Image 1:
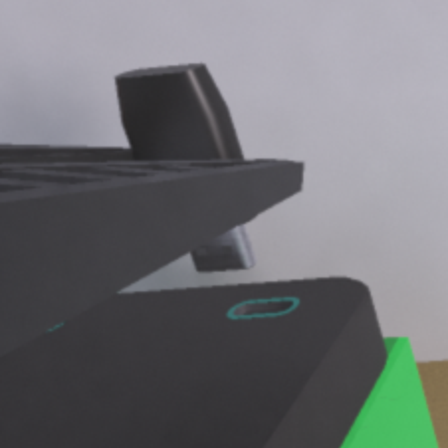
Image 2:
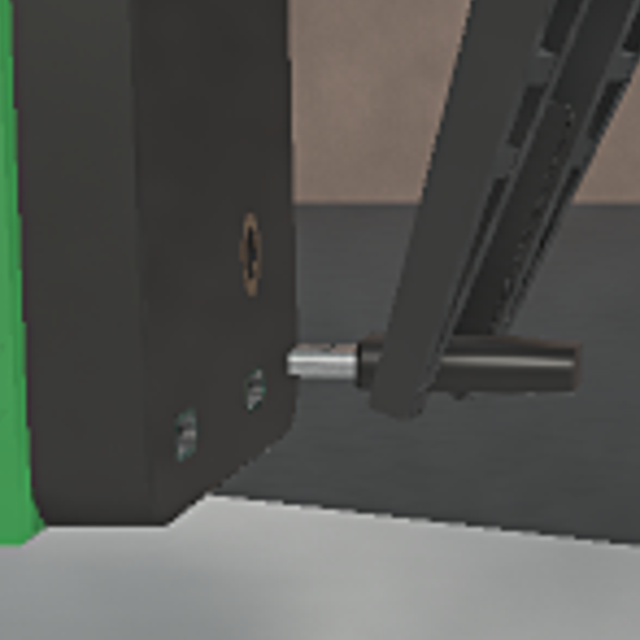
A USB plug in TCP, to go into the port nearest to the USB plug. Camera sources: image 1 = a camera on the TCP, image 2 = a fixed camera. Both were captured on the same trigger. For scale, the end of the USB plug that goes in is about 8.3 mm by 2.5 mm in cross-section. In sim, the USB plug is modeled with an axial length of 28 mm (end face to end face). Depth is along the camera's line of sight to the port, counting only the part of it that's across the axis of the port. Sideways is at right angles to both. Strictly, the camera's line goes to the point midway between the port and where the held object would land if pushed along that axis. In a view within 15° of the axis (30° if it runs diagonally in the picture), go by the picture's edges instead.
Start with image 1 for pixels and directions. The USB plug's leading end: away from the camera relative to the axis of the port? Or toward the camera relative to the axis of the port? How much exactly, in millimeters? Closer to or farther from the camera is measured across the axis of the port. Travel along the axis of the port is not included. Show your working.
Image 1: tip at (227, 267), port at (263, 308)
Image 2: tip at (293, 359), port at (185, 434)
Let g be the gap along the axis, d the offset away from image 1's camera, and s the offset to the right in image 1
s ≈ -2.6 mm
In image 1 it looks 6.9 mm out along the axis: 0.89 g + 0.46 d = 6.9
In image 2 it looks -7.4 mm across the axis (down is positive): 0.72 d + 0.69 s = -7.4
Solving: g = 11.8 mm, d = -7.8 mm
=> 7.8 mm toward
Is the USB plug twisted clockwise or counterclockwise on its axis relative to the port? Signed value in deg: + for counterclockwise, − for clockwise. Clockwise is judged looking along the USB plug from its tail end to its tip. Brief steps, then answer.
Across its tip, its midline runs from (198, 269) to (256, 265)
Matched to the port, that would run from (198, 270) to (256, 264)
So it's rolled about 1° clockwise
=> -1
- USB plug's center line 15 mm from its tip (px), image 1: (192, 166)
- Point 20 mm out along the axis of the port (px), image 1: (222, 189)
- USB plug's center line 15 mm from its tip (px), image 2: (443, 363)
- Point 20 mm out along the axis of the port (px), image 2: (380, 433)
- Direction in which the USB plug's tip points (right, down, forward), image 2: [-0.98, -0.04, 0.20]
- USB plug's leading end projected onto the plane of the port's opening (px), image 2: (178, 360)
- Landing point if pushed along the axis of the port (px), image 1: (252, 339)
